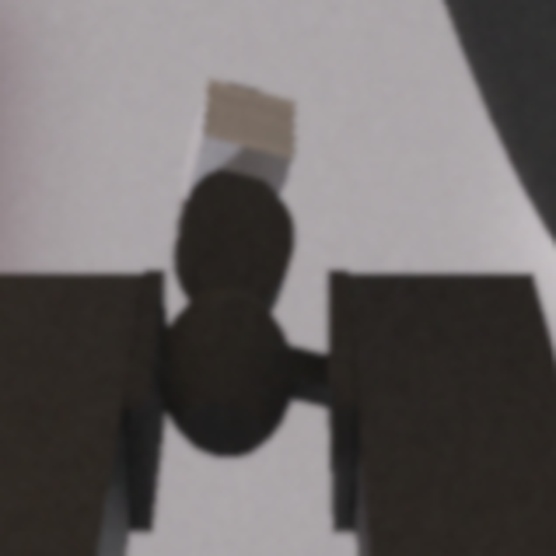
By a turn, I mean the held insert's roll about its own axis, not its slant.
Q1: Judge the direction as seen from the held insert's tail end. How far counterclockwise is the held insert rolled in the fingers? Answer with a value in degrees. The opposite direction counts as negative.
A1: -15.7
